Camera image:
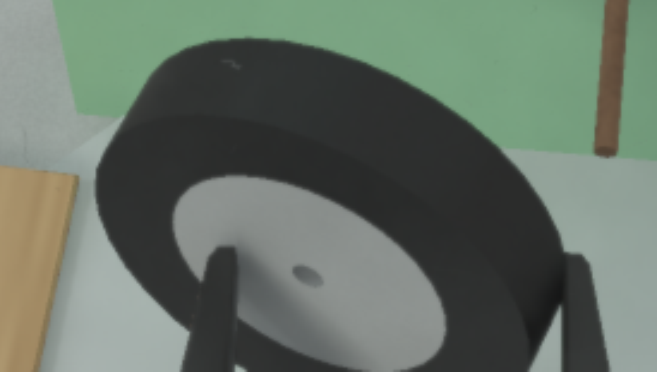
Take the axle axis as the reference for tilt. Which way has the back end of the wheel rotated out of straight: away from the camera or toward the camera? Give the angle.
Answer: Toward the camera, 9°
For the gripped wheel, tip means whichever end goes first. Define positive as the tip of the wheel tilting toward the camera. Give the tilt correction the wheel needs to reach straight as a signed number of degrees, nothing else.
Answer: 9
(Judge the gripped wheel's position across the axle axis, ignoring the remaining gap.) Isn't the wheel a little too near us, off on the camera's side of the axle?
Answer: Yes
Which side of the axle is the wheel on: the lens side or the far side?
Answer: the lens side
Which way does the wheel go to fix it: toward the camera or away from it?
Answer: Away from the camera, 8.6 mm.
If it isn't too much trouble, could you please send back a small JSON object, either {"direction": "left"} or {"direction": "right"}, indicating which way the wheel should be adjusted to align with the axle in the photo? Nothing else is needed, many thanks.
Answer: {"direction": "right"}
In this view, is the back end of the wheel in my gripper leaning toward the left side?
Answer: Yes
